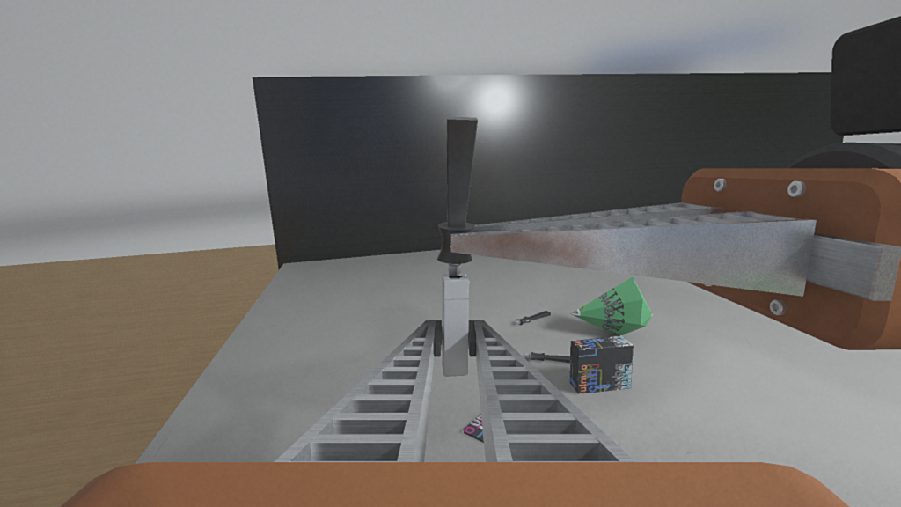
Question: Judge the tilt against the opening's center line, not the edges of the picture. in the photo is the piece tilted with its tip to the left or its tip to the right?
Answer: left
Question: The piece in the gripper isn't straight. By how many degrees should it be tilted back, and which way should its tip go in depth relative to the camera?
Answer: 15°, tip toward the camera
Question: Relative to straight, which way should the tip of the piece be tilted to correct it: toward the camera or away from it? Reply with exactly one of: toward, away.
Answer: toward
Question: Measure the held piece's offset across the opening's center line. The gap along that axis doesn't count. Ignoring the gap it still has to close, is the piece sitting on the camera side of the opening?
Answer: No
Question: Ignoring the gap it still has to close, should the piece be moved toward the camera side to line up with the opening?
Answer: Yes
